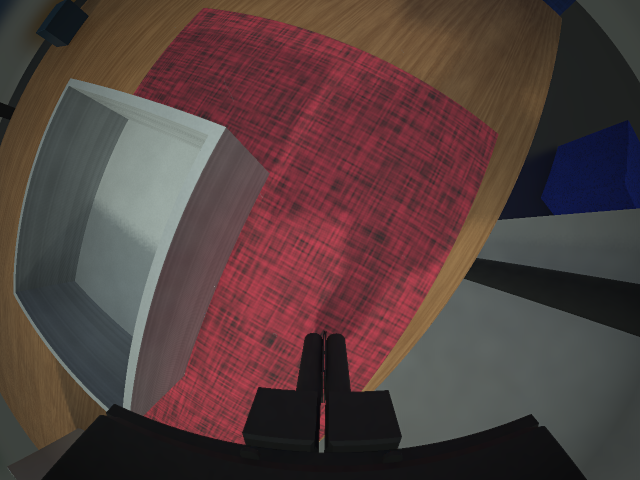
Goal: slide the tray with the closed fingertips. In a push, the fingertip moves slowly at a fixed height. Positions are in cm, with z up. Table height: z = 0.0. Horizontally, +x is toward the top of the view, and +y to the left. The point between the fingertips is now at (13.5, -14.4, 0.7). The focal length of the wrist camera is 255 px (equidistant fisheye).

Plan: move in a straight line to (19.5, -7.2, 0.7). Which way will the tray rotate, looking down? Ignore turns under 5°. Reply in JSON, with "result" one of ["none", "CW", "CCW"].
{"result": "CCW"}
